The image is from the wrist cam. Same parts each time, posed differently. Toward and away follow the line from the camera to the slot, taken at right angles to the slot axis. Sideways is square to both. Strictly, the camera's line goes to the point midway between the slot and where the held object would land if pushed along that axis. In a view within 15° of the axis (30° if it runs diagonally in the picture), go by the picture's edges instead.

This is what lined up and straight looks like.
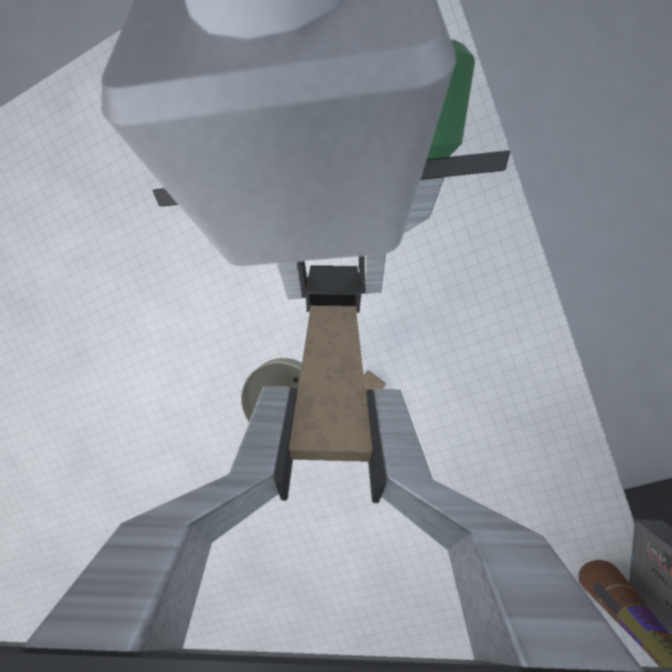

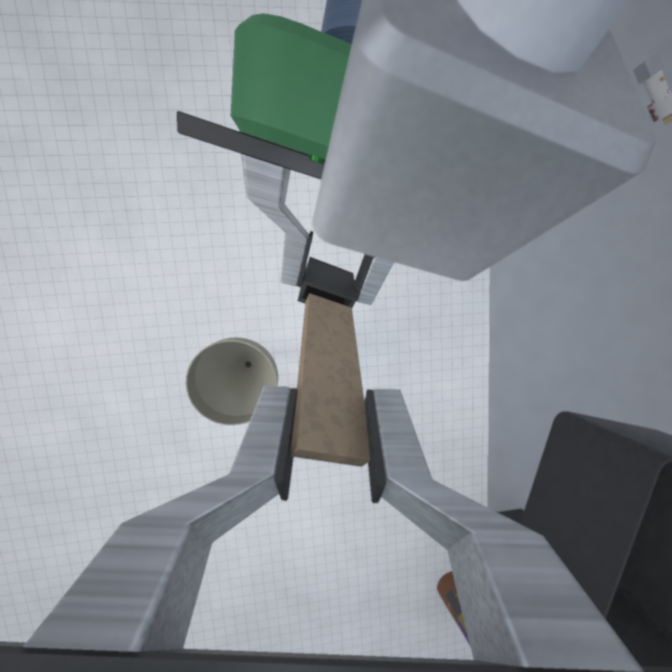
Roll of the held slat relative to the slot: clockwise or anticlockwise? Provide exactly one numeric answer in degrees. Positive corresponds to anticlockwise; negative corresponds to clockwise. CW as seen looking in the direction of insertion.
-2
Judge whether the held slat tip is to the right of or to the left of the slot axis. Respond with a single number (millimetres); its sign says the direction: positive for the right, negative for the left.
+1
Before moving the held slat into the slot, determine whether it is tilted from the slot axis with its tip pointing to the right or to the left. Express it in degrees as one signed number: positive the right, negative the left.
-2
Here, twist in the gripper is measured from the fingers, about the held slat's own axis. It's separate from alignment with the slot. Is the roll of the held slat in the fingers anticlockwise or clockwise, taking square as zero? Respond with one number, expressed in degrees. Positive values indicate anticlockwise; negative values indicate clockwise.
-23
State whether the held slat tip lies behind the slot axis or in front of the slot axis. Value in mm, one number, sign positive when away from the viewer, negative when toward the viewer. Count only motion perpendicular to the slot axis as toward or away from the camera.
-2
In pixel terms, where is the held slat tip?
x=328, y=305

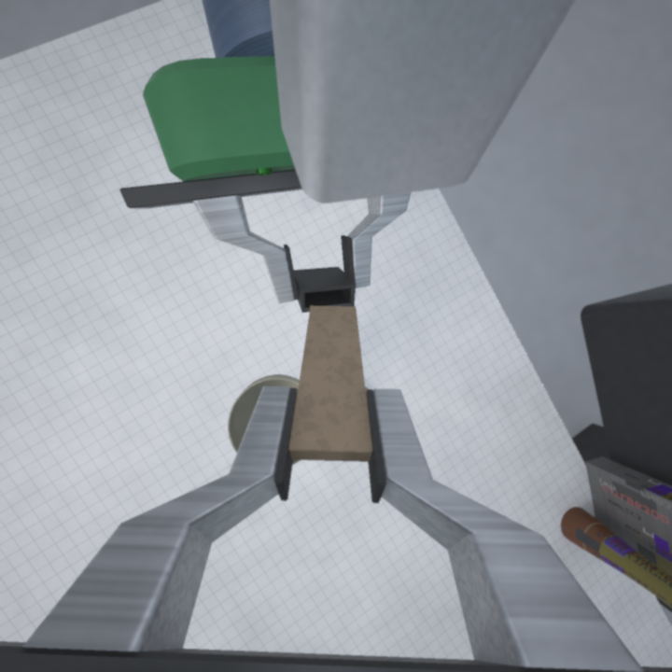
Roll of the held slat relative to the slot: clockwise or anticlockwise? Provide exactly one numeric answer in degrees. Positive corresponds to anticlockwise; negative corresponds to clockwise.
+1
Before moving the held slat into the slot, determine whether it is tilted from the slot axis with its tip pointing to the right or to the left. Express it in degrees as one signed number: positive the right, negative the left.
+17
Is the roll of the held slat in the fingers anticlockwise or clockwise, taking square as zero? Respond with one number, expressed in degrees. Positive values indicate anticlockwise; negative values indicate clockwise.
0
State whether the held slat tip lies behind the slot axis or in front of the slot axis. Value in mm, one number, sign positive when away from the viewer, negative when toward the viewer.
+2
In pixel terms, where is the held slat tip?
x=333, y=311

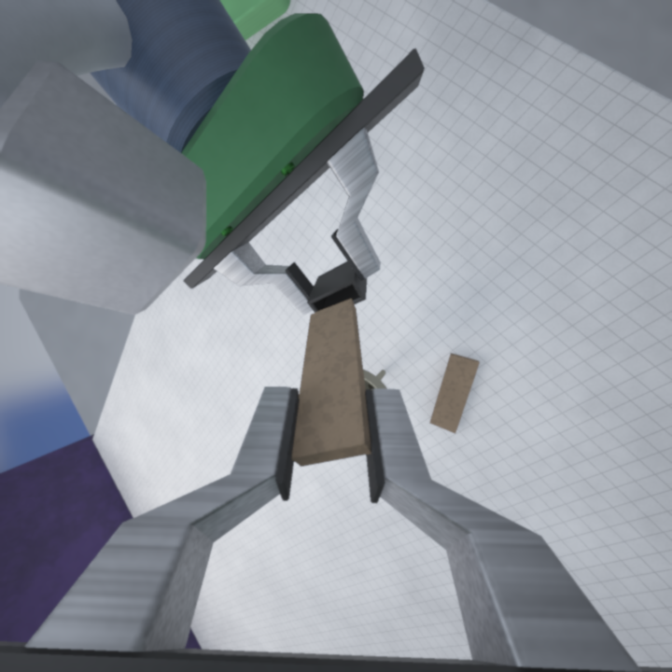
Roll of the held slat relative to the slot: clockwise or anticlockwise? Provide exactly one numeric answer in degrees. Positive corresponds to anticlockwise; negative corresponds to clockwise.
-7
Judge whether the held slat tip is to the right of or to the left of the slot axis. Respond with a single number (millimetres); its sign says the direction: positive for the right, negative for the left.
0
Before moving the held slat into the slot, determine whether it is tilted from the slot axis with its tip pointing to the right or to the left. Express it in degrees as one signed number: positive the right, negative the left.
-7
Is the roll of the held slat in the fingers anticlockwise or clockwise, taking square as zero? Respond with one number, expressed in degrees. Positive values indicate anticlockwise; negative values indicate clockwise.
+26
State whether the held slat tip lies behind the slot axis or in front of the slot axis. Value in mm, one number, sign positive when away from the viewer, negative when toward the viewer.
0
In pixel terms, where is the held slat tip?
x=333, y=311

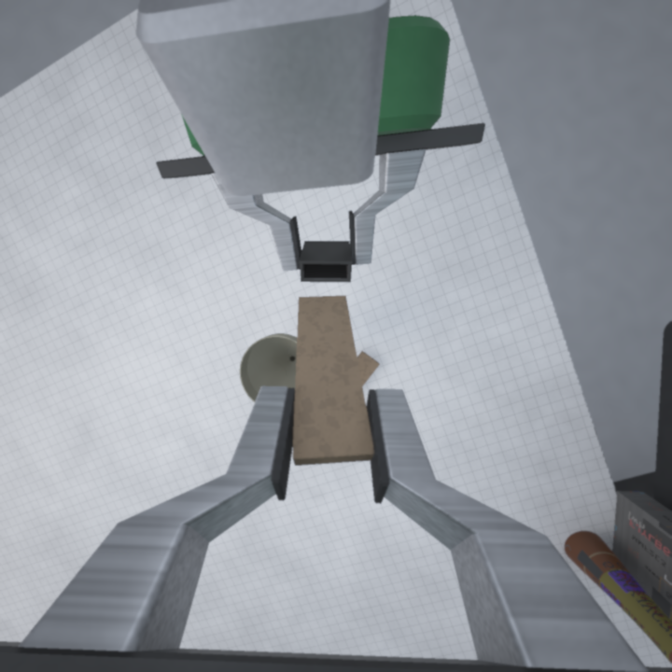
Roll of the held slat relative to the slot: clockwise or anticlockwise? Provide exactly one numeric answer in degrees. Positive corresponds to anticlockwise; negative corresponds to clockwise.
0
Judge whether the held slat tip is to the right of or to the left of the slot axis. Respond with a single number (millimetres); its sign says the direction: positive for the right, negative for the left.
-1
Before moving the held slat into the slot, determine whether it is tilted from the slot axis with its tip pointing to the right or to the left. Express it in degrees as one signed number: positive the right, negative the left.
-5
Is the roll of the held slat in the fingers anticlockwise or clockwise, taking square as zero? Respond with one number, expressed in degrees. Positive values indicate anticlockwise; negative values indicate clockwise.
0
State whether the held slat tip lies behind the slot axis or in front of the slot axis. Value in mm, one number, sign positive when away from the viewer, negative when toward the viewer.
+2
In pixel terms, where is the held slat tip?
x=322, y=300

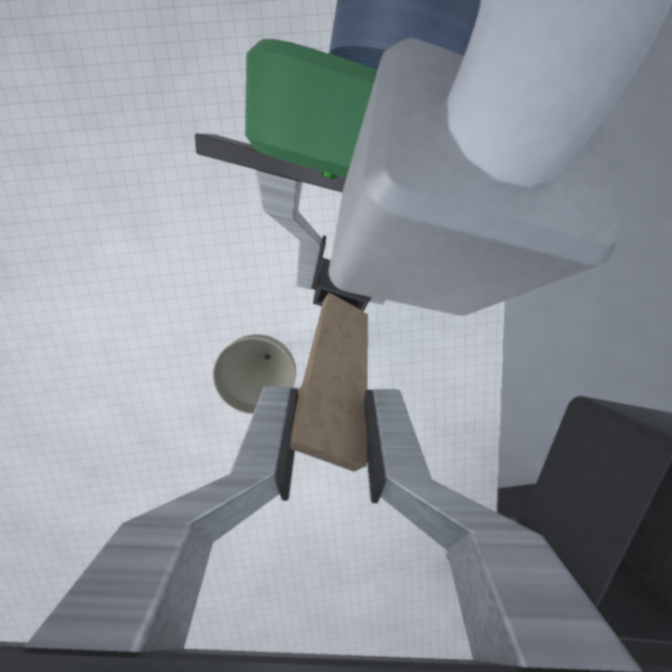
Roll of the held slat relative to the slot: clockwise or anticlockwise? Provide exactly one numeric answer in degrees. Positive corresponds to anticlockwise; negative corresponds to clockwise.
-11
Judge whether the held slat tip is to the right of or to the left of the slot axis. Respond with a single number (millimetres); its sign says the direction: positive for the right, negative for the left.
+2
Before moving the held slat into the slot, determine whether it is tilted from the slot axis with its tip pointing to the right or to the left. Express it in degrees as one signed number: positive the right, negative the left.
+5
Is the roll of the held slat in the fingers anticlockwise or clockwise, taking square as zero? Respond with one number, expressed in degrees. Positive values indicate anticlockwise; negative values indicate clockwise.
-29
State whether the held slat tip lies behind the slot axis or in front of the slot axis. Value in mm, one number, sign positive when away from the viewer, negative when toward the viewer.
-6
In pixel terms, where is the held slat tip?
x=345, y=307

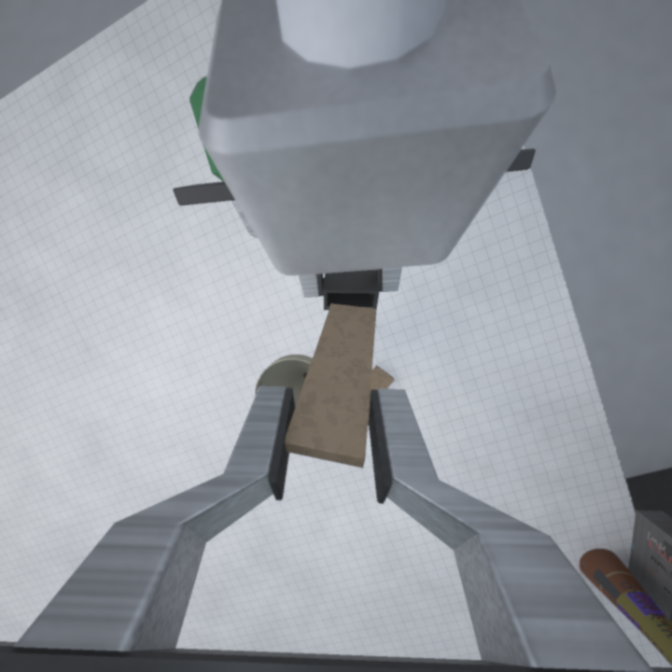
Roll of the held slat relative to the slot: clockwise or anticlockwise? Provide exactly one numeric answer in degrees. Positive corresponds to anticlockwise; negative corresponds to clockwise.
0
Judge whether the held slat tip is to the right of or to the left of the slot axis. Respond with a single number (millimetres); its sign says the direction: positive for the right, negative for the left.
+1
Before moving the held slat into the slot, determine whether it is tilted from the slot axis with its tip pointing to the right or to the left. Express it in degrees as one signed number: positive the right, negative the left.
+10
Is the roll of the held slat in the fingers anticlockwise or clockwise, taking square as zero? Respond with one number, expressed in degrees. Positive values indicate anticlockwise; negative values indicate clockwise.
0
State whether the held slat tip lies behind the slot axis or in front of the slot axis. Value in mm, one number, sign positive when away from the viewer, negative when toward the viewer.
0
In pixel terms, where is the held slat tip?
x=353, y=311

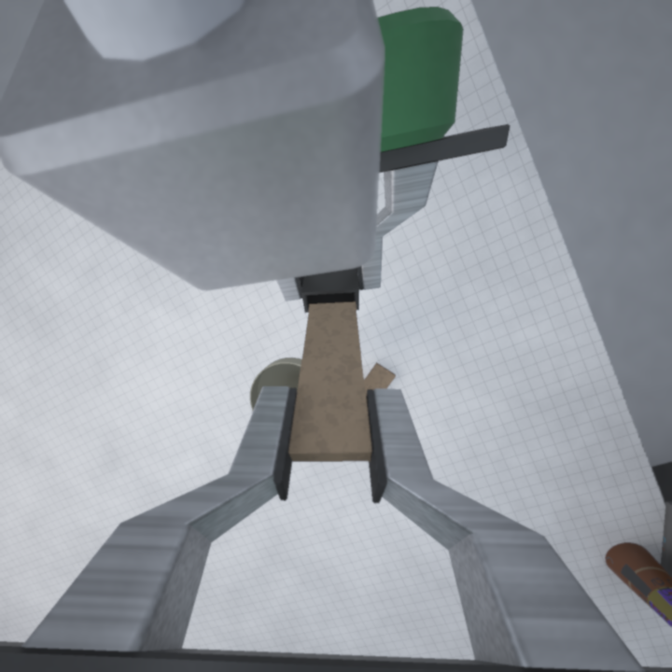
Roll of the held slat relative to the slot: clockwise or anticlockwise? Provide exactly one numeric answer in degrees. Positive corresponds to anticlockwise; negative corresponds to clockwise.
0
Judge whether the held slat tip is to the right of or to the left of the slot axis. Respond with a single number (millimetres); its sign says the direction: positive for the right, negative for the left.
+1
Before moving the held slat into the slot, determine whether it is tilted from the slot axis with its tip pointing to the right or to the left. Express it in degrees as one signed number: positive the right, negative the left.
0
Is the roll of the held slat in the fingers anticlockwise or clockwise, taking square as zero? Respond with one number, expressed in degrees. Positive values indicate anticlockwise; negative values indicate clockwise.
+5
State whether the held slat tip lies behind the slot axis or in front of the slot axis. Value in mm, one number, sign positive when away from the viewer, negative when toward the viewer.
0
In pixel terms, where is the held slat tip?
x=332, y=308
